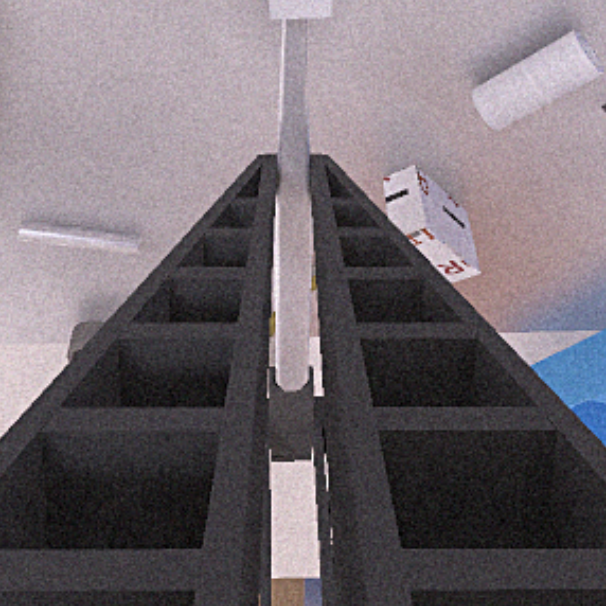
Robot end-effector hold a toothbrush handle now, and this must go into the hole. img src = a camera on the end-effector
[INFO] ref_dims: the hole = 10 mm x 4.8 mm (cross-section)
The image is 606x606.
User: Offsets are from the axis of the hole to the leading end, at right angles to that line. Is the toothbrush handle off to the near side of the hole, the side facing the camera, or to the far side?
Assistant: near

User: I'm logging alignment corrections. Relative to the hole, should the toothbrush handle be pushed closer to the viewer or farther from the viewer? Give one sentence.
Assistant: It should be pushed farther from the viewer.
